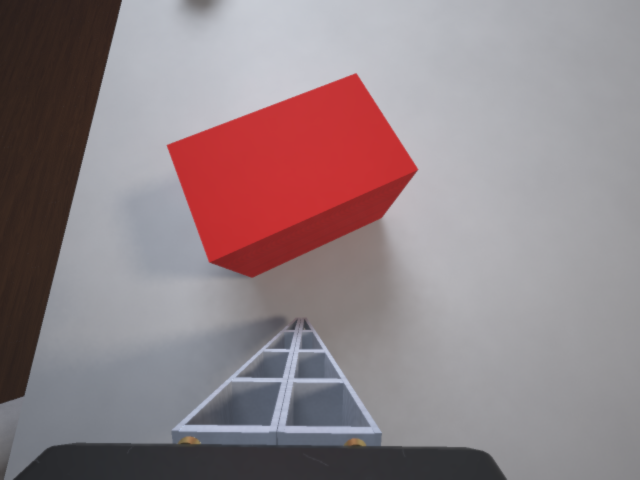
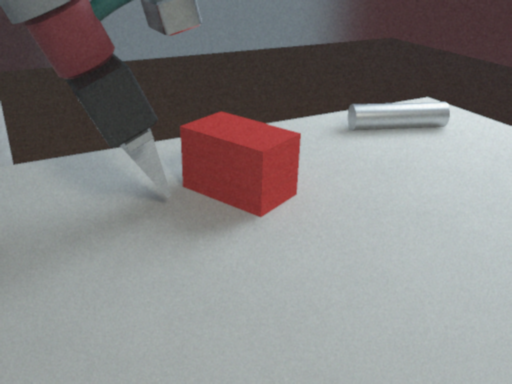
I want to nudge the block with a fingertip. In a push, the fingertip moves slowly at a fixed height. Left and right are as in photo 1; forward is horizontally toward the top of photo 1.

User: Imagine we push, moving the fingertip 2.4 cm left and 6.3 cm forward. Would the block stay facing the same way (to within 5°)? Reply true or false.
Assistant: false

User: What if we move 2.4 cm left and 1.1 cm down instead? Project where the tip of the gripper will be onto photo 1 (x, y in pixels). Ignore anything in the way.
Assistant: (261, 319)

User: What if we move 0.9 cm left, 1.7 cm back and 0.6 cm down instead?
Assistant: (284, 353)
